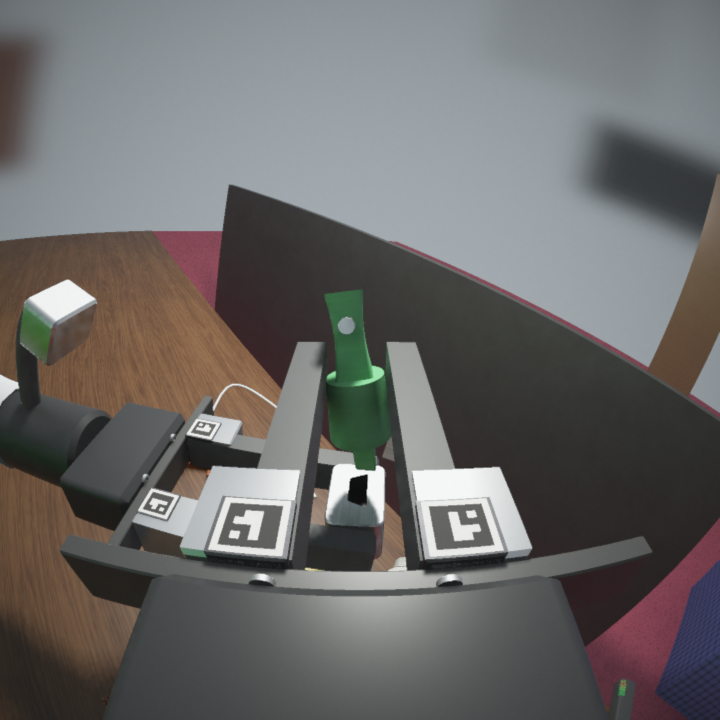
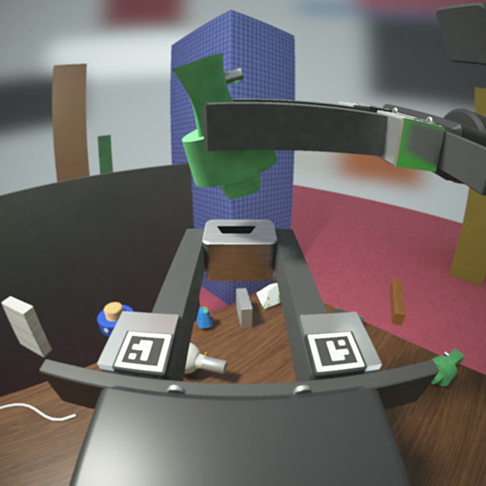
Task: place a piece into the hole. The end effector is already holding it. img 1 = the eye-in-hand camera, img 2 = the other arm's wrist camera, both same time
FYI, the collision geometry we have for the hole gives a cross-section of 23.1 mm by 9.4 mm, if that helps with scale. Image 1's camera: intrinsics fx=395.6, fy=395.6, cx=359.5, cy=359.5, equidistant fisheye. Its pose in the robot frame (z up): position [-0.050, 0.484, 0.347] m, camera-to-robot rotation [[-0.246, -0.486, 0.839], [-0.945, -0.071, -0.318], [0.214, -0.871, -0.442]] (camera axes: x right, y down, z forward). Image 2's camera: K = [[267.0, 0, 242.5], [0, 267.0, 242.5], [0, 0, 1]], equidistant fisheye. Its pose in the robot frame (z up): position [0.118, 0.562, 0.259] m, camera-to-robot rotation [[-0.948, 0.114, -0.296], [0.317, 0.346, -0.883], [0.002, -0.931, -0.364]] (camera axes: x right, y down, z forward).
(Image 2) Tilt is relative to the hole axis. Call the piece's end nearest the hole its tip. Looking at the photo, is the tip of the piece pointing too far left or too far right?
It's pointing too far right.
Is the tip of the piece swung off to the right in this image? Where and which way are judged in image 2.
Yes.
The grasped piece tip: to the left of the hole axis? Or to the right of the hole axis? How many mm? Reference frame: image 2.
right, 3.9 mm
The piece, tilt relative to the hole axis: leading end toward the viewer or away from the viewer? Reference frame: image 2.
away
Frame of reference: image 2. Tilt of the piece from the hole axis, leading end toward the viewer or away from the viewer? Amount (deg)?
away, 9 degrees
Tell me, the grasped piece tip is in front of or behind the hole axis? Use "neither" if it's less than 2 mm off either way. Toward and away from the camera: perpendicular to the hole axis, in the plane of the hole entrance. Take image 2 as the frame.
behind
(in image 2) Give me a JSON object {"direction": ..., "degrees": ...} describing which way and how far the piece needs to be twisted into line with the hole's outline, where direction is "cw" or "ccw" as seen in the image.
{"direction": "cw", "degrees": 4}
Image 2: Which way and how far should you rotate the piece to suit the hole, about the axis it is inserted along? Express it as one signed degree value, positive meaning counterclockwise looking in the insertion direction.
-4°
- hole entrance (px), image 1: (358, 489)
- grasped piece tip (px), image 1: (365, 461)
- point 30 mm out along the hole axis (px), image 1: (358, 441)
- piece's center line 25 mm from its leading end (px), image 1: (359, 408)
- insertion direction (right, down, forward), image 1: [-0.01, 0.89, 0.45]
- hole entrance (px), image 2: (236, 229)
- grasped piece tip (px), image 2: (243, 192)
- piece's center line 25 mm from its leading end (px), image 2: (229, 152)
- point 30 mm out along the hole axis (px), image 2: (236, 181)
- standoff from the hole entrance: 21.8 mm
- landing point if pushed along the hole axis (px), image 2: (242, 226)
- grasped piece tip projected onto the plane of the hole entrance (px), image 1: (365, 495)
